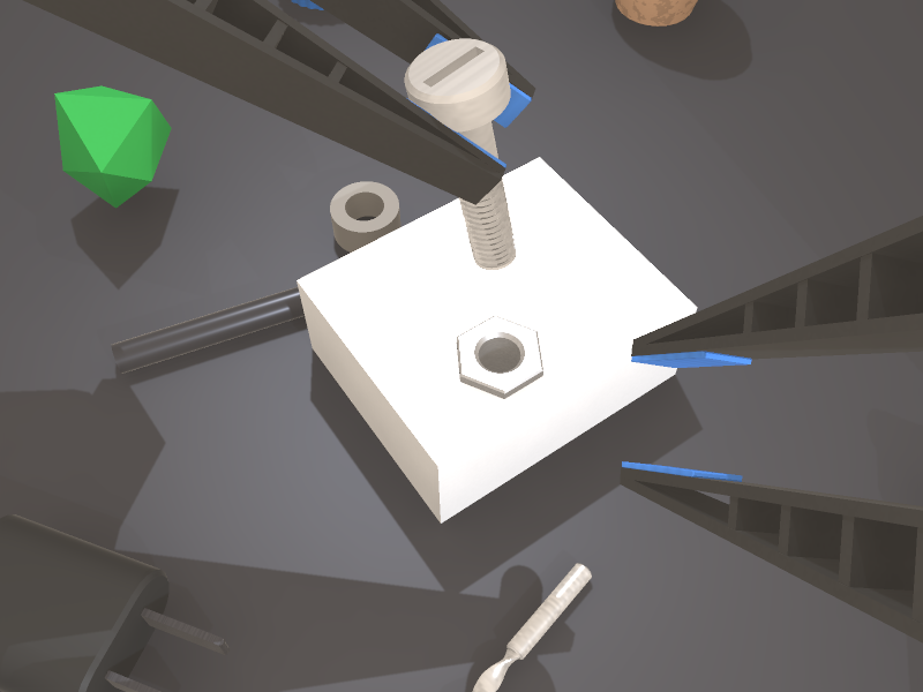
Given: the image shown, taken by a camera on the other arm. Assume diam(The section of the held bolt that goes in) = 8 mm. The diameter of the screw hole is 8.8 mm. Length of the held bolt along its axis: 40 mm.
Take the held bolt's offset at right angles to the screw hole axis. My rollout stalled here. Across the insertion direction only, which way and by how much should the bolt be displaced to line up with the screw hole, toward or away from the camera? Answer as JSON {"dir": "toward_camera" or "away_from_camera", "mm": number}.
{"dir": "away_from_camera", "mm": 1}
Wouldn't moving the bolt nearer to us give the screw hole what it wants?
No
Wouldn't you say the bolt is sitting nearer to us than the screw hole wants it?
Yes
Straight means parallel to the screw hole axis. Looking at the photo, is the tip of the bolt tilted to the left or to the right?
To the right.
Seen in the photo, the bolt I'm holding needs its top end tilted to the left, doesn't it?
No
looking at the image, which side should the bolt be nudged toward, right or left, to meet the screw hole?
right
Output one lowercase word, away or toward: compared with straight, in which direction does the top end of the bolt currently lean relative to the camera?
away
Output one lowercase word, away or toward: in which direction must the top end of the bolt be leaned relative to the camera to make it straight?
toward
